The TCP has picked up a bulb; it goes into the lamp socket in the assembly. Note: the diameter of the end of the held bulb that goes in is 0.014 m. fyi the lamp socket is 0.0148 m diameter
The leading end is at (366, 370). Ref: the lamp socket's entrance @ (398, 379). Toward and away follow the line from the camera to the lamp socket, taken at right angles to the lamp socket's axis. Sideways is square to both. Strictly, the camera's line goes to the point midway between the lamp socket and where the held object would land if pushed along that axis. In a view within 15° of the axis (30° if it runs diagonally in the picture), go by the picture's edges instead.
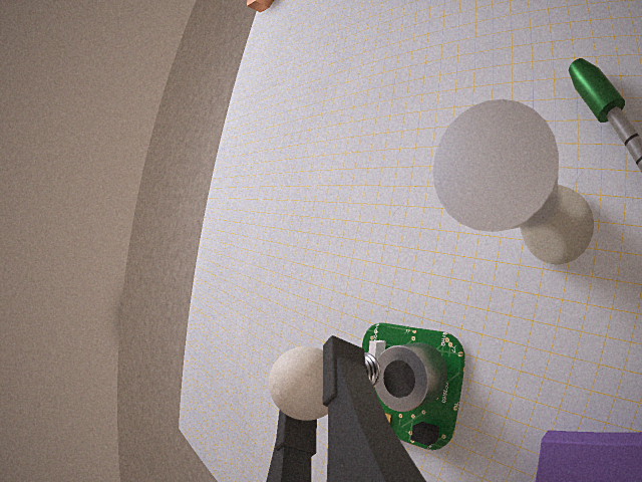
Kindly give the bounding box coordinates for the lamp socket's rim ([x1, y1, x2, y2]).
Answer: [383, 360, 415, 397]
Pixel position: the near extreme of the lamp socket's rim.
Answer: (414, 375)
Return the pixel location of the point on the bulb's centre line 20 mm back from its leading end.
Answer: (327, 379)
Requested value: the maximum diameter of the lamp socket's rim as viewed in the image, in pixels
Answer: 38
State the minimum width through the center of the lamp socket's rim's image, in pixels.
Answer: 31
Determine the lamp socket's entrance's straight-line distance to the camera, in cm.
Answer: 14.0 cm
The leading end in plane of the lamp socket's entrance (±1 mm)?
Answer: No
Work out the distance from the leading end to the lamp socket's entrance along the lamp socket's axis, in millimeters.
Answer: 12.1
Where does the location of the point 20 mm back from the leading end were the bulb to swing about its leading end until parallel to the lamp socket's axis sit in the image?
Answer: (326, 377)
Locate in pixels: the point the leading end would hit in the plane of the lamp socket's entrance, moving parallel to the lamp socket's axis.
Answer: (386, 366)
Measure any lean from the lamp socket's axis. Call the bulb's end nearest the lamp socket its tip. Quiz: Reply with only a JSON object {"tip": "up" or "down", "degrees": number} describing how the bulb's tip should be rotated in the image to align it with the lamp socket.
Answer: {"tip": "down", "degrees": 2}
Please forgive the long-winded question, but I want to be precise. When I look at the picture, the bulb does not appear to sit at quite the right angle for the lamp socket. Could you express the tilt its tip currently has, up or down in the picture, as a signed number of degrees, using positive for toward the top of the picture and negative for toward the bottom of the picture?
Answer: +2°
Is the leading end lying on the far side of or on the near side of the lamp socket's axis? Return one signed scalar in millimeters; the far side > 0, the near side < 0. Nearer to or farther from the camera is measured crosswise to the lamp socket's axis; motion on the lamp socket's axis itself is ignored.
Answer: +4.4
